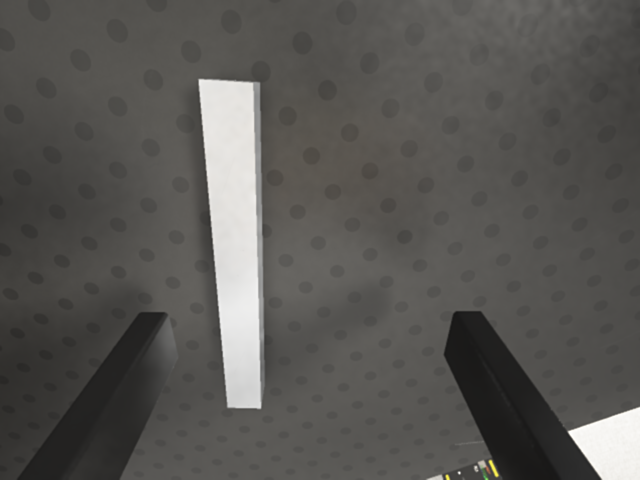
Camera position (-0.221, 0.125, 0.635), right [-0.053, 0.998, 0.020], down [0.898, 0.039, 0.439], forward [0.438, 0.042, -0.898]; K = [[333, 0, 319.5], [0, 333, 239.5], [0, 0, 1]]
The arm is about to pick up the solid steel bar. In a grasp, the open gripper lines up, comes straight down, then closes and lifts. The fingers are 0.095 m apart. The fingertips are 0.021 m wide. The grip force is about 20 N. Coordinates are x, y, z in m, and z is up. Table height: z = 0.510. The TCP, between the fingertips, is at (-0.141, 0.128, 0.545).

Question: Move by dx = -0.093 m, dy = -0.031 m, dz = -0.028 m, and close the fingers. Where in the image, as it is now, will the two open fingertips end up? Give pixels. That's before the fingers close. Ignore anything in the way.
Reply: (59, 20) and (380, 25)

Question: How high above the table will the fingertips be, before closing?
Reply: 0.007 m

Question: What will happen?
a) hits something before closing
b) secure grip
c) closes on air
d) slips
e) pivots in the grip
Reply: c

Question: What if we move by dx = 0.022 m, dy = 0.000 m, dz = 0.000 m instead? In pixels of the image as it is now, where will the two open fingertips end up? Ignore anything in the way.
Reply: (183, 379) and (434, 377)
